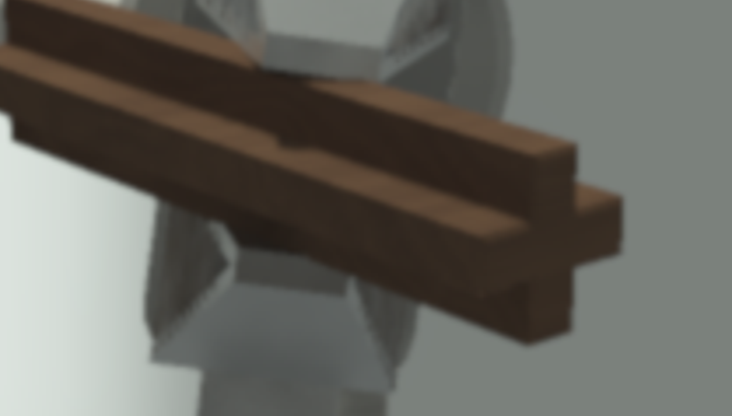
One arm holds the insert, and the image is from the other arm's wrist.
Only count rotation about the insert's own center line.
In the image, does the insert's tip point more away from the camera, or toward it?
Toward

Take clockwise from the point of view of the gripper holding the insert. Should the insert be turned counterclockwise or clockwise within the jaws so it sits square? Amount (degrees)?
Counterclockwise, 10.8°
